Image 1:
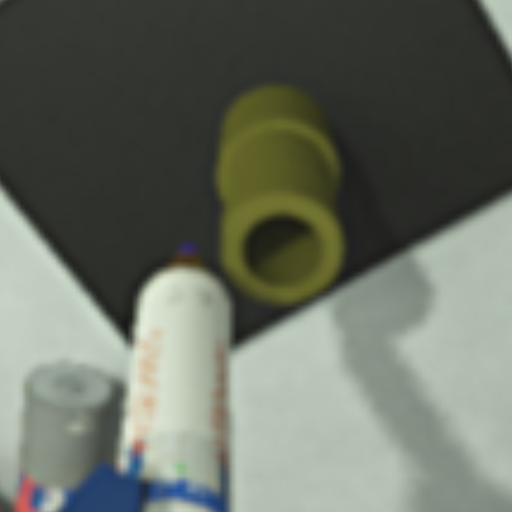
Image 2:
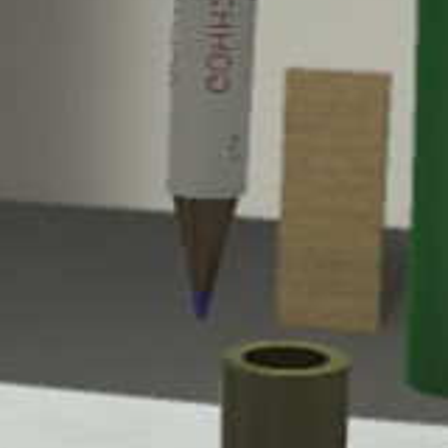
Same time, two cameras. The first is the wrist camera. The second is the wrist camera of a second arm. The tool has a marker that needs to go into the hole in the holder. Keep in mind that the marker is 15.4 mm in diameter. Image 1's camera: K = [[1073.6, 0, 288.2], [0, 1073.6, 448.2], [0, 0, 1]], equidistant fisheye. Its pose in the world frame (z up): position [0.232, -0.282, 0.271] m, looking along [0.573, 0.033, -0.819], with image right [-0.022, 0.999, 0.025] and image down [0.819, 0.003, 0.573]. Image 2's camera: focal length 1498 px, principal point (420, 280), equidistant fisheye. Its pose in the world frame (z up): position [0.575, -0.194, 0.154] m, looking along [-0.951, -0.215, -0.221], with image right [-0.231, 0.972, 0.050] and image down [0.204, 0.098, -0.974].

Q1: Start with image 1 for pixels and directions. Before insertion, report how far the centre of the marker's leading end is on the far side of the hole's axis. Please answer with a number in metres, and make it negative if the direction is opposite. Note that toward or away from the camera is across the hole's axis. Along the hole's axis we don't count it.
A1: -0.0021

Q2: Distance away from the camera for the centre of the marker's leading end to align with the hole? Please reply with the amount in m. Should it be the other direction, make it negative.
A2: 0.0021

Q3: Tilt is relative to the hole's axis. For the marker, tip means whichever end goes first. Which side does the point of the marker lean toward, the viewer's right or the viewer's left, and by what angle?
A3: The viewer's left, 2°

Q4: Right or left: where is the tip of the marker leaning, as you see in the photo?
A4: left
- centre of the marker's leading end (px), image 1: (188, 247)
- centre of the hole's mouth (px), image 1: (282, 251)
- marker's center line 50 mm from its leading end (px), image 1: (180, 387)
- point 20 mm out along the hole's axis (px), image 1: (284, 296)
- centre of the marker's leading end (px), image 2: (200, 318)
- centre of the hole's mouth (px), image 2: (285, 357)
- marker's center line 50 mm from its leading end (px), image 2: (212, 55)
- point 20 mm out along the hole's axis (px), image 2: (289, 252)
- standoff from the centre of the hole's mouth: 0.0048 m
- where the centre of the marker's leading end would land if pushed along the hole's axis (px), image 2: (200, 343)
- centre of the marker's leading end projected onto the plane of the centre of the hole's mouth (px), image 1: (190, 237)

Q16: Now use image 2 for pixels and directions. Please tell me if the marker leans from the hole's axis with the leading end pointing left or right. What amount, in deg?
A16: left, 1 deg
